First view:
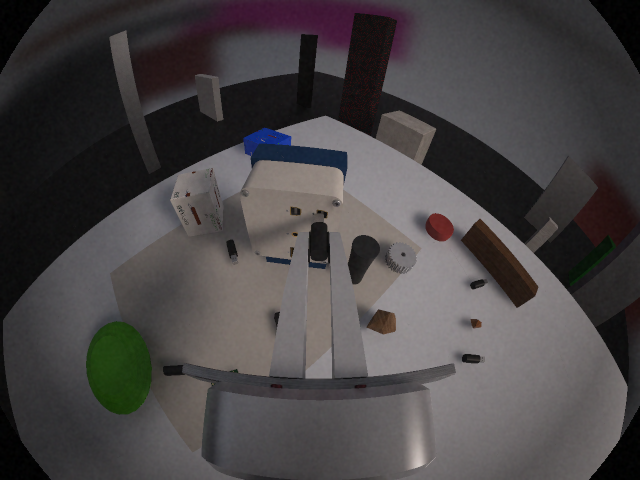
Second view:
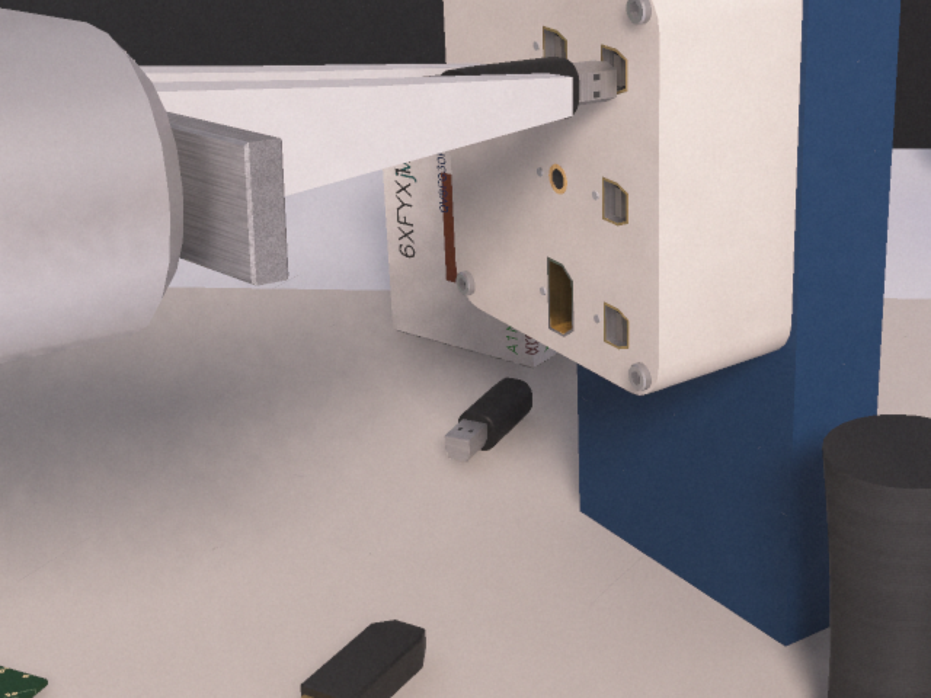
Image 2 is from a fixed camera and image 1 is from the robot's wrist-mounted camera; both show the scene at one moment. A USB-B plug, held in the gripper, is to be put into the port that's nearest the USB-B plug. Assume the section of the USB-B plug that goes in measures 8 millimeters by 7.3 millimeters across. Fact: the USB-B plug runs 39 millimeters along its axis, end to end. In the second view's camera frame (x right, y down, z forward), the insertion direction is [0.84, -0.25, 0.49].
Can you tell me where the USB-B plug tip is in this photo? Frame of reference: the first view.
(319, 217)
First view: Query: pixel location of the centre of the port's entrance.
(321, 214)
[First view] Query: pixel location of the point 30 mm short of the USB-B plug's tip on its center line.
(319, 245)
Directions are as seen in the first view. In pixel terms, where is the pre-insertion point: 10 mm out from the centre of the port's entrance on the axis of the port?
(320, 224)
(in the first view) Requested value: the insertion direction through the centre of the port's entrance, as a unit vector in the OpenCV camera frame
[0.08, -0.79, 0.61]
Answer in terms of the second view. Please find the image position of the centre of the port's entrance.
(614, 71)
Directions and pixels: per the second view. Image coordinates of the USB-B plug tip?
(605, 81)
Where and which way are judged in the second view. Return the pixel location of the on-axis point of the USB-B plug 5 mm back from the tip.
(587, 83)
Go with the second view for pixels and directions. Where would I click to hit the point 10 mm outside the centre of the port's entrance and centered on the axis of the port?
(574, 79)
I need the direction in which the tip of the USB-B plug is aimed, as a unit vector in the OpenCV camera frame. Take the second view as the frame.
[0.80, -0.18, 0.58]
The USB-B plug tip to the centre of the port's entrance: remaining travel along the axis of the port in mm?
0.7 mm
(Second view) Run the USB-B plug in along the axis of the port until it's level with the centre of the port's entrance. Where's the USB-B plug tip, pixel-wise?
(608, 80)
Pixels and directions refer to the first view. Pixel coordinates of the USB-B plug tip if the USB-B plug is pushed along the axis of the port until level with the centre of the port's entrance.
(319, 216)
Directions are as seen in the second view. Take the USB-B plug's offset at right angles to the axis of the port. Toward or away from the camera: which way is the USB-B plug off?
Away from the camera
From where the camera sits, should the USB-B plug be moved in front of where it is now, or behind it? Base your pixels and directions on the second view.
in front
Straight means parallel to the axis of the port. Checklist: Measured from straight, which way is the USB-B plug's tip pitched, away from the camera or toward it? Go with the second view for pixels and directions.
The tip is pitched 6° away from the camera.
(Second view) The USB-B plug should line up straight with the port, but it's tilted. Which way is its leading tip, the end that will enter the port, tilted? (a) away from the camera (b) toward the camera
a
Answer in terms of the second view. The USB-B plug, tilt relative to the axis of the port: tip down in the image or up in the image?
down
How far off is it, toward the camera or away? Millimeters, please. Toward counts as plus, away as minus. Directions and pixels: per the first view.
-2.4 mm
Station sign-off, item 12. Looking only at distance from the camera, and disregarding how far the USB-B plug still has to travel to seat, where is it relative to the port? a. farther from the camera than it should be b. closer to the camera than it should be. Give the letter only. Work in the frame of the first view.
a
